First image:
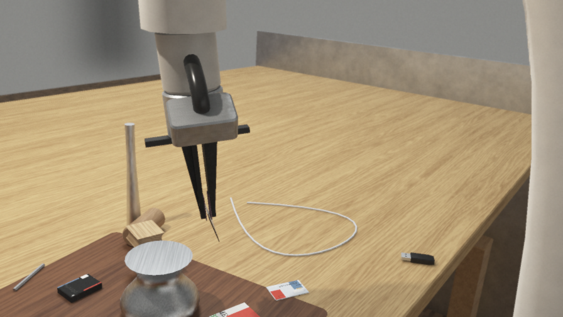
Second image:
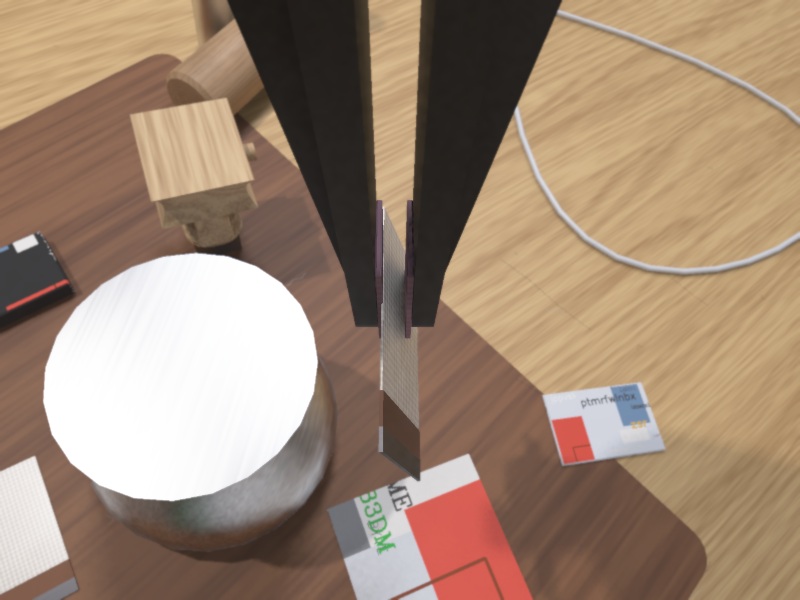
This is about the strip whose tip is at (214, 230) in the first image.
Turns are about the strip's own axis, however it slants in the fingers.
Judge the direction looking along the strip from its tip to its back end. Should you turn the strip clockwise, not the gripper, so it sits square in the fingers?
yes
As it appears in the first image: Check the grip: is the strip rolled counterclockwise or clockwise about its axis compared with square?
counterclockwise
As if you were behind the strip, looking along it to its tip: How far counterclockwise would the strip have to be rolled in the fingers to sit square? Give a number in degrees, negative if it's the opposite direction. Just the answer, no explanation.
14
